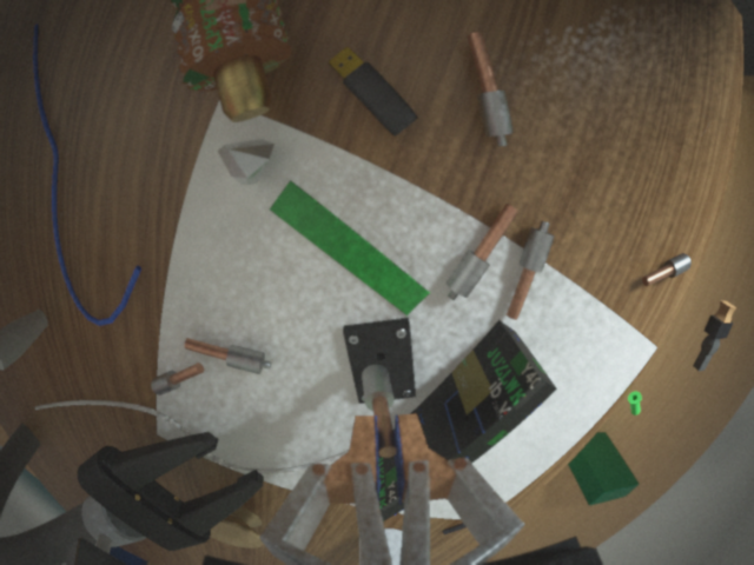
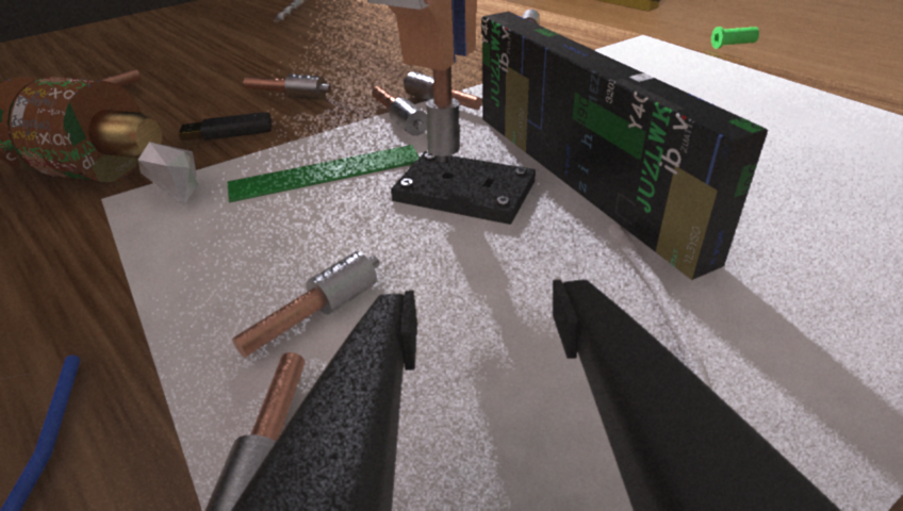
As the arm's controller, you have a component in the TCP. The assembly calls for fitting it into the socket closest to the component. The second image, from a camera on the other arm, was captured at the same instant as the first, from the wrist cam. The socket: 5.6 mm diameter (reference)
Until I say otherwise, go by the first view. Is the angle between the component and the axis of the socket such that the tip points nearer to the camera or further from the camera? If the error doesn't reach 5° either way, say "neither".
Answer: neither

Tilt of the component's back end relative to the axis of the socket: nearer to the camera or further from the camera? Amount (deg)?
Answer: 0°

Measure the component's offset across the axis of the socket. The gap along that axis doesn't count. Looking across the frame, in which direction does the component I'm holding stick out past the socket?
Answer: To the left.

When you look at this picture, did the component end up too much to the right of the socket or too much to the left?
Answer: left
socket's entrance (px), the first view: (380, 356)
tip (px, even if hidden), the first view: (374, 368)
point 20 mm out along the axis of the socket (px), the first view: (382, 378)
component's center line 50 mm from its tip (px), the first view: (385, 438)
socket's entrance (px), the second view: (447, 175)
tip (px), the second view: (443, 160)
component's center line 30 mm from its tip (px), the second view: (442, 94)
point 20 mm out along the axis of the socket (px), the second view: (445, 136)
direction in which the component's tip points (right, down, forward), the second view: [0.01, 0.83, 0.55]
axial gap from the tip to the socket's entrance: 10.3 mm
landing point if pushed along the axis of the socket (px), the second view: (444, 180)
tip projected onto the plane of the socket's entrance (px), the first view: (373, 357)
